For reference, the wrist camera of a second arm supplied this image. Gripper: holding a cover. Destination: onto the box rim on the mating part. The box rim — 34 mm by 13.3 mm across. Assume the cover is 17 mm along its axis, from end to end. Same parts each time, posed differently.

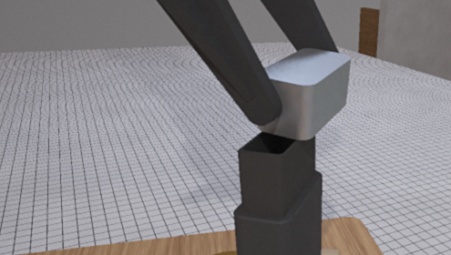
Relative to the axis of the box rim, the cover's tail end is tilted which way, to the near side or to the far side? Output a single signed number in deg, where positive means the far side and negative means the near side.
-5.6
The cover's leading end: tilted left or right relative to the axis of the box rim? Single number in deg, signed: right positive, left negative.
-3.1
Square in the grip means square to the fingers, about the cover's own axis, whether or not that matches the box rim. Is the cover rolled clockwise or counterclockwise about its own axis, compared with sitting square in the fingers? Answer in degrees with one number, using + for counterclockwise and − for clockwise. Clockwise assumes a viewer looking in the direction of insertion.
5.8
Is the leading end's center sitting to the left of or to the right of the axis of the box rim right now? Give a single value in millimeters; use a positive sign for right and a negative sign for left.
7.8
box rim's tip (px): (280, 135)

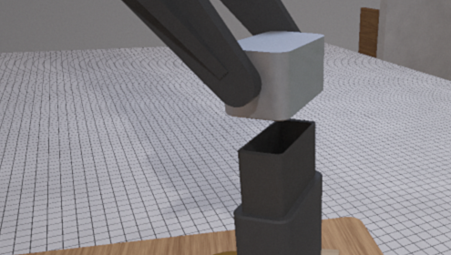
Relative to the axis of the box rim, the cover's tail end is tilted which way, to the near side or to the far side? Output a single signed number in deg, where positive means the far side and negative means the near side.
0.0
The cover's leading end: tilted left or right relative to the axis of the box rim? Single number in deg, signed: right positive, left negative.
0.0
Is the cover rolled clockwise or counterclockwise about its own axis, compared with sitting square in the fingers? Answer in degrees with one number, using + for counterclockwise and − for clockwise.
0.0
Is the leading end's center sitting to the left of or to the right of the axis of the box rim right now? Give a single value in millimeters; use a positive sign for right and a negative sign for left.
0.0
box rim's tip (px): (280, 135)

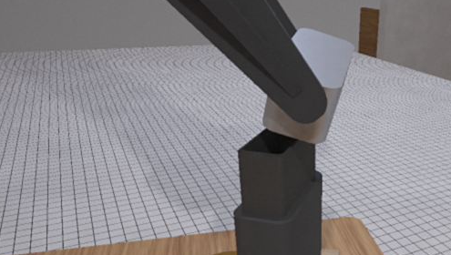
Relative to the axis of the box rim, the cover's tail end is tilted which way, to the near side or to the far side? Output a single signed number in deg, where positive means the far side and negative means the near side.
-12.3
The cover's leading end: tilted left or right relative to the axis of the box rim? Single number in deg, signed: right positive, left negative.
-12.4
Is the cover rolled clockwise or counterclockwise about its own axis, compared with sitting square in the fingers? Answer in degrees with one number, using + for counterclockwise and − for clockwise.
-11.5
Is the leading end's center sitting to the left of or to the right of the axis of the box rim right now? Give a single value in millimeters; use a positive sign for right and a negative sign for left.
7.5
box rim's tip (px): (280, 135)

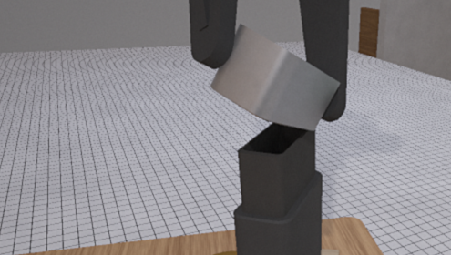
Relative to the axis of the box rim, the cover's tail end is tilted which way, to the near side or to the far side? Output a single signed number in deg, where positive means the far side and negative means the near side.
8.7
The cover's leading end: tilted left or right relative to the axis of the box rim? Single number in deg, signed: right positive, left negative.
-28.9
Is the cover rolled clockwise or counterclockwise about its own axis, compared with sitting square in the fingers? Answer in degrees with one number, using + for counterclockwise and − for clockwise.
24.8
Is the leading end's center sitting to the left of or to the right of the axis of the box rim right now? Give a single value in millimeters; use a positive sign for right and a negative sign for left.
-3.2
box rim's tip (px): (280, 135)

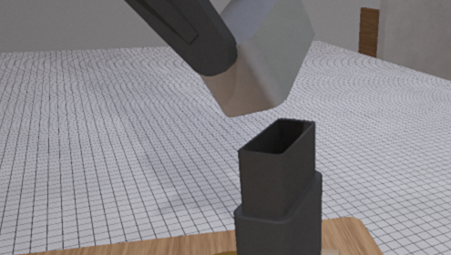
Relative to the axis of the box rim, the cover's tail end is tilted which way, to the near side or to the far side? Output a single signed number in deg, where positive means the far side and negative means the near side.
-13.5
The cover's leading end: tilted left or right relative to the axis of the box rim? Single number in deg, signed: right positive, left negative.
24.1
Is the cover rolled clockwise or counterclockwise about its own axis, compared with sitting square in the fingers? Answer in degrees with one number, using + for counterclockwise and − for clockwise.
-3.4
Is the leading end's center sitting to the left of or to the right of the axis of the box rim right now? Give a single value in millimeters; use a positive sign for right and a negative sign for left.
-1.3
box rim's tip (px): (280, 135)

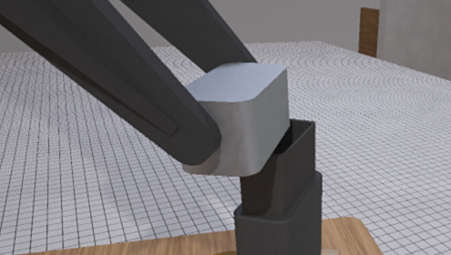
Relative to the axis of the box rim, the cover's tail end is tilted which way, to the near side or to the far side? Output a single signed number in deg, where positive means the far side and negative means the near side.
-0.5
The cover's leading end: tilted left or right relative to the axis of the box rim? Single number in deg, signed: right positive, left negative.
1.6
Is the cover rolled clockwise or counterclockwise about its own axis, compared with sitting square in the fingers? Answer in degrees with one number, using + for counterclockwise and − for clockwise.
0.9
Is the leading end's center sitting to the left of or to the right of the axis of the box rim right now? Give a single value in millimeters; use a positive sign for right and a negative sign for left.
-10.3
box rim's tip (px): (280, 135)
